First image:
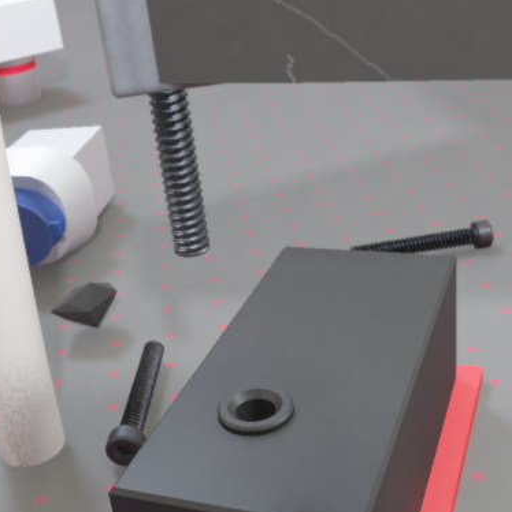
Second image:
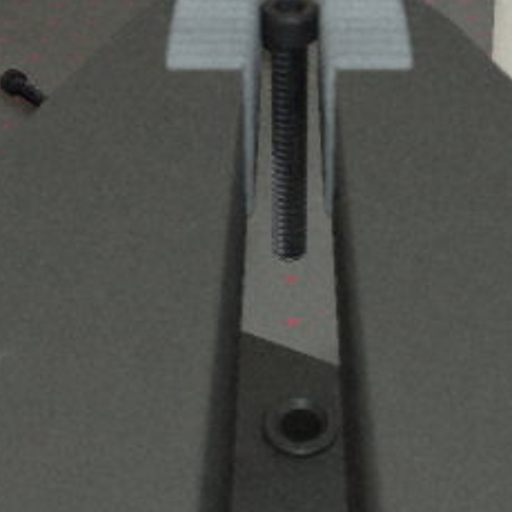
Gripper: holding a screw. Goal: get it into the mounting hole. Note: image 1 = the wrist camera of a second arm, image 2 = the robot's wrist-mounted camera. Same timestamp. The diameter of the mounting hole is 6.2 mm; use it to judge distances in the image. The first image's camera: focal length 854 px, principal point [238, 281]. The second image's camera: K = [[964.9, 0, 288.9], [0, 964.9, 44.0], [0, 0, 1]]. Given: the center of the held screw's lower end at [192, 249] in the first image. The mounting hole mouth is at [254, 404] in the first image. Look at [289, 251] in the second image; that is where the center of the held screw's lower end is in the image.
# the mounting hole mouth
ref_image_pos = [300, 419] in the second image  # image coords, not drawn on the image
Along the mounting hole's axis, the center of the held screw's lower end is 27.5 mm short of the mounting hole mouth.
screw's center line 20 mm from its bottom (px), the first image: [169, 102]
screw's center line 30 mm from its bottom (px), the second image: [289, 66]
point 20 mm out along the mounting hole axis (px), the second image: [301, 319]
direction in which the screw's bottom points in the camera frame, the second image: [0.00, 0.89, 0.46]
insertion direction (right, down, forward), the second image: [0.00, 0.89, 0.46]
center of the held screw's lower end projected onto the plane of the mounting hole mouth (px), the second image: [289, 390]
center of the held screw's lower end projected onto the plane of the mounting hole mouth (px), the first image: [218, 417]
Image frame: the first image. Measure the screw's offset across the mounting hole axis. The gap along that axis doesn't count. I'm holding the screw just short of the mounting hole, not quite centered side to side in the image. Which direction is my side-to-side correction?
Rightward.
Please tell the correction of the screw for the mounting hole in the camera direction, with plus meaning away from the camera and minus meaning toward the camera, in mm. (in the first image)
+1.7 mm
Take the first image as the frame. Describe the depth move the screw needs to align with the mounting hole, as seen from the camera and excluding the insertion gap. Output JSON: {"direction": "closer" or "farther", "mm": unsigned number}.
{"direction": "farther", "mm": 1.7}
